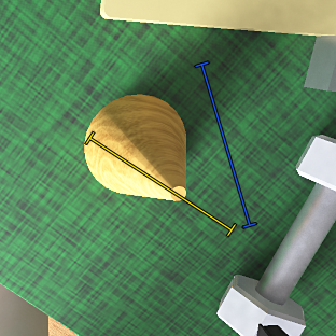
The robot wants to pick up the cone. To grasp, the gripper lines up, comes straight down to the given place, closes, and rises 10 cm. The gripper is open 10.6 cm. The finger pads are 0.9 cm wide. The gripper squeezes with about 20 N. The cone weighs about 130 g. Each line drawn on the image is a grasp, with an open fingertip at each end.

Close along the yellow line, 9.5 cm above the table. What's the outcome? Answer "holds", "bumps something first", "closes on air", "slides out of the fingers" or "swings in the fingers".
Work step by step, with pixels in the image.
Open fingertips: (89, 138) and (231, 230)
Way in: clear.
The fingers overlap it by 2.0 cm from their tips.
Width at the pads: 2.0 cm
Once gripped, the pads press on it about 20° from head-on.
Weight: about 130 g
Center of mass: (144, 156), 0.3 cm horizontally from the middle of where it's gripped
The pads can hold that.
Answer: holds
